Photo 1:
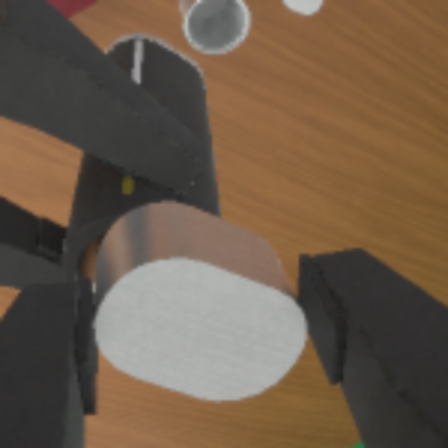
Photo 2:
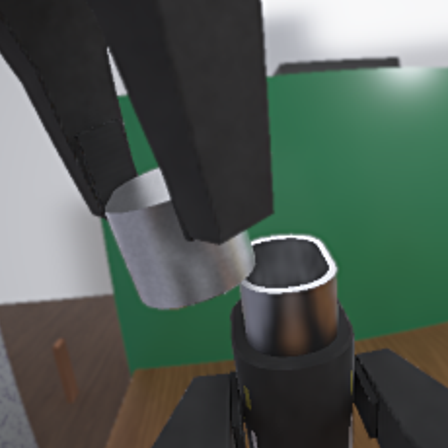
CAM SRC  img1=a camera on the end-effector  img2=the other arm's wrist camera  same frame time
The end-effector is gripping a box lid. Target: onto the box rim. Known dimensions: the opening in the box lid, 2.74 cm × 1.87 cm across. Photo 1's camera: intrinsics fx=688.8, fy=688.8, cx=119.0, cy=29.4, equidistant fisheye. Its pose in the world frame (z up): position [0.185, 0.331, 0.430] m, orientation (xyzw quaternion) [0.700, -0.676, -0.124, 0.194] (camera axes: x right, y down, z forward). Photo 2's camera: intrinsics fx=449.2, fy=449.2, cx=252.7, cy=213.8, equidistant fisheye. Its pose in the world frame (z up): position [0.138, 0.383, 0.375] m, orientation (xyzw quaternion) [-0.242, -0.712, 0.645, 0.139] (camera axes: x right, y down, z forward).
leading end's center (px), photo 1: (189, 271)
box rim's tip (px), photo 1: (143, 327)
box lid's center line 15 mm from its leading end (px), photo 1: (201, 328)
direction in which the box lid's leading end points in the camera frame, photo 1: [-0.02, -0.21, 0.98]
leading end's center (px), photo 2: (196, 265)
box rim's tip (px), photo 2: (283, 260)
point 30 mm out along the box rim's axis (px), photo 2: (266, 97)
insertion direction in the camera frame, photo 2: [0.11, 0.95, 0.30]
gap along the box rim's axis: 2 mm
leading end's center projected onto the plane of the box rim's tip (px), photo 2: (197, 274)
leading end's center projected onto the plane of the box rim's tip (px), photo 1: (189, 264)
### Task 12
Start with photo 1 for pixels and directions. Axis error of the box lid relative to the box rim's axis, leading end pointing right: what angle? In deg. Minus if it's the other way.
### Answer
-5
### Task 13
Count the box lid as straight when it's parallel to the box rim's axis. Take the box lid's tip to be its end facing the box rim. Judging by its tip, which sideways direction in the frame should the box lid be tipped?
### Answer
Right
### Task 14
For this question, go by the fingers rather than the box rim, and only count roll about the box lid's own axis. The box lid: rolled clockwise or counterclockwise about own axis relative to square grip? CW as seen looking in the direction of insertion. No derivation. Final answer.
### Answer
clockwise
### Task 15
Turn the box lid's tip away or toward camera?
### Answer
toward
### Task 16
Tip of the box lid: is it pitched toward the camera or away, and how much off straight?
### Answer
Away, 9°
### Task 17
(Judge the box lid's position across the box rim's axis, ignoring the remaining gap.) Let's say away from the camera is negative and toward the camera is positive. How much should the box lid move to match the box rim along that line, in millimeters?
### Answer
-14 mm
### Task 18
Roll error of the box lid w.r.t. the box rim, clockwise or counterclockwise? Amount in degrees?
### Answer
counterclockwise, 6 deg
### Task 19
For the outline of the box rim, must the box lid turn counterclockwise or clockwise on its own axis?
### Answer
clockwise
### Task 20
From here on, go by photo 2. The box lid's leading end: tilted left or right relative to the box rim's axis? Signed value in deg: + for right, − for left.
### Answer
+10
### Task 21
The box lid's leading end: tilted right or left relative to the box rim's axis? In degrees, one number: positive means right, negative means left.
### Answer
+10
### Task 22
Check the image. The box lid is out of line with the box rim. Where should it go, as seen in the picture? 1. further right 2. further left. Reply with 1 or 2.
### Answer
1
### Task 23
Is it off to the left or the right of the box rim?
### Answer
left
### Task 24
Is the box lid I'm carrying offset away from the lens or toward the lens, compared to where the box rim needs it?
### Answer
It's offset toward the lens.
